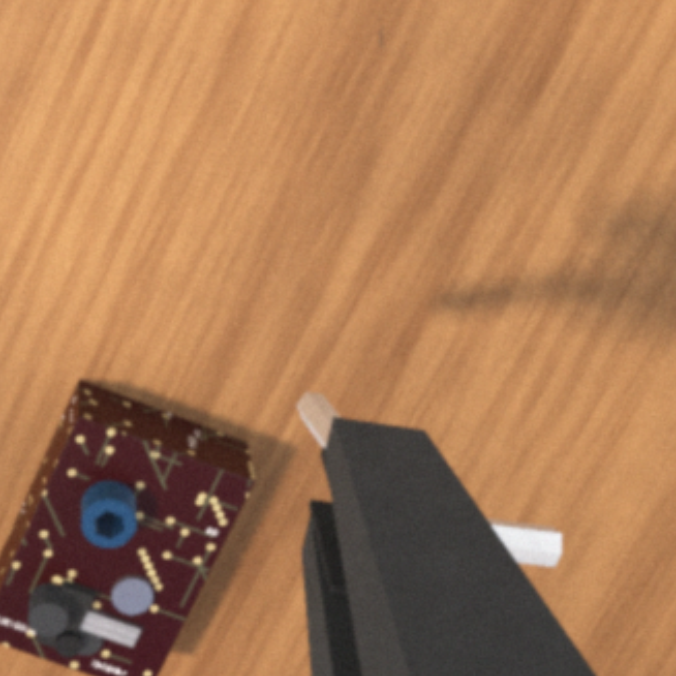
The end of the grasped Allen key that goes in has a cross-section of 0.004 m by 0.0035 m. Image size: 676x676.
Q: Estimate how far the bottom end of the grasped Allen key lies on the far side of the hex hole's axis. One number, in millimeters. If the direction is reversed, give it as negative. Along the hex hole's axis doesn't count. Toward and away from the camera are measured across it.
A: -24

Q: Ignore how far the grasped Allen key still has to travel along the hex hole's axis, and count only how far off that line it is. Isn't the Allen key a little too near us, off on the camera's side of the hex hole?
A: Yes

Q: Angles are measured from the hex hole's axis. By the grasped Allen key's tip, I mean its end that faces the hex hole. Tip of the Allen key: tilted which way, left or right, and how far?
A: 6° to the left

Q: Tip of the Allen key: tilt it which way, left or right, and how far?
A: 6° to the right

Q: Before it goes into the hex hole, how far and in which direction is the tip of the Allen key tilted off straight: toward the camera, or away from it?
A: 9° away from the camera

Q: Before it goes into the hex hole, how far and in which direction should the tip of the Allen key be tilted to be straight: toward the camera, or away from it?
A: 9° toward the camera

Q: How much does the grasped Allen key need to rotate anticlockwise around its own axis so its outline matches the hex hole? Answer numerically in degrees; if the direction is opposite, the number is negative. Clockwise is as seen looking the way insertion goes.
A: -13

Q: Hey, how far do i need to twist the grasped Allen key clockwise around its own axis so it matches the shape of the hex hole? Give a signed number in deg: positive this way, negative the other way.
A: +13
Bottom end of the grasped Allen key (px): (311, 405)
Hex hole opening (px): (109, 525)
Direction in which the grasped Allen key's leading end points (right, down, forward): [-0.10, -0.16, 0.98]
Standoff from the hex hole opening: 20 mm
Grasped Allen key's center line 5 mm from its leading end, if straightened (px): (316, 423)
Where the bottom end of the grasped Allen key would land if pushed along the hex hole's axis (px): (293, 342)
